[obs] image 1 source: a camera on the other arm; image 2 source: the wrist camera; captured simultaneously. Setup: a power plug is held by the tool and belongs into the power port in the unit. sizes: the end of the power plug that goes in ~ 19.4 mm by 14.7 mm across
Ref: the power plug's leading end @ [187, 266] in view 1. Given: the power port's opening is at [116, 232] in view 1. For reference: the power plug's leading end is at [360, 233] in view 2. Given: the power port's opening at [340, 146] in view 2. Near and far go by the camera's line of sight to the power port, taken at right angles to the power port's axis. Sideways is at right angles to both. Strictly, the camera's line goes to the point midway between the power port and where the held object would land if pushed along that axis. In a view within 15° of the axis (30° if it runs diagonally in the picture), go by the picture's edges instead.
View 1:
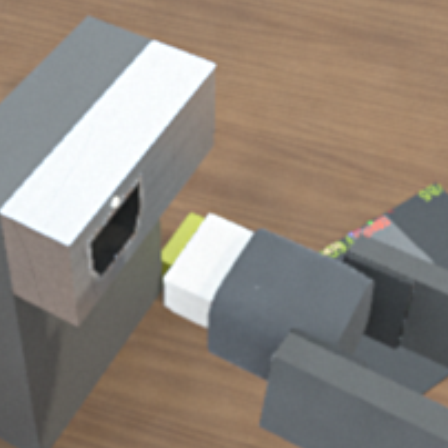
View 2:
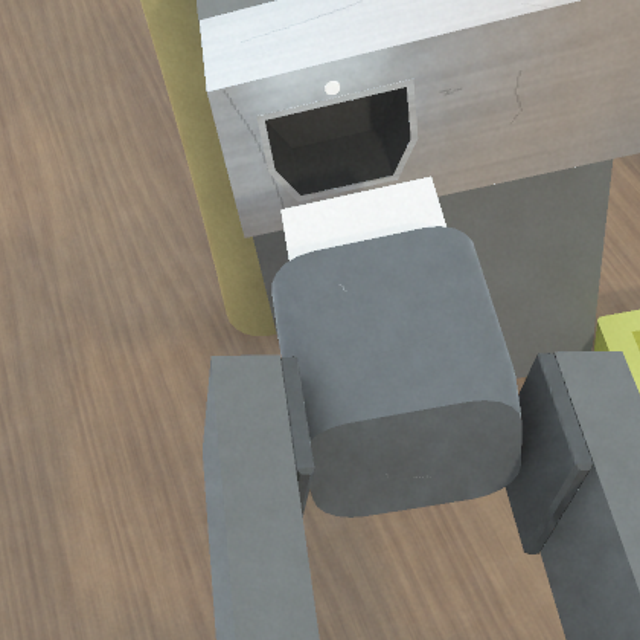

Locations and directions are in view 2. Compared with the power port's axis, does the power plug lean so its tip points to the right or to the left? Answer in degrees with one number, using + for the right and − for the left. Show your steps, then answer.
Tip at [360, 233]
30 mm back along its center line: [400, 407]
If it were straight, that would be at [399, 407]
The difference has a component of 0.4 px to the right
At about 8.74 px/mm, that's 0.4 / 8.74 = 0.0 mm
Its rear end leans asin(0.0 / 30) = 0° that way
=> 0
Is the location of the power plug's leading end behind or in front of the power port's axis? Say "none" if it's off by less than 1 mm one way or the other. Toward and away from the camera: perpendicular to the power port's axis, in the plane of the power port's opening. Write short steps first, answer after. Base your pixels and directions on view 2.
View 2: tip at [360, 233], power port at [340, 146]
View 1: tip at [187, 266], power port at [116, 232]
Let g be the gap along the axis, d the offset away from view 2's camera, and s the offset to the right in view 2
s ≈ 0.0 mm
In view 2 it looks 11.8 mm out along the axis: 0.63 g + 0.77 d = 11.8
In view 1 it looks 17.1 mm out along the axis: 0.93 g + 0.32 d + 0.19 s = 17.1
Solving: g = 18.3 mm, d = 0.4 mm
=> none
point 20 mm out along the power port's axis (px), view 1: [194, 269]
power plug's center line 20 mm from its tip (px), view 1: [269, 305]
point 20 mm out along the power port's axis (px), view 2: [362, 240]
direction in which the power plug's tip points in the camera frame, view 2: [-0.02, -0.79, 0.62]
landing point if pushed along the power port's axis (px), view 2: [341, 147]
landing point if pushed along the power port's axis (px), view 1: [116, 233]
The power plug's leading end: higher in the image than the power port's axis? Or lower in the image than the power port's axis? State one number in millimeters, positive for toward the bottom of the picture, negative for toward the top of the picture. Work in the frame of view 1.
0.1
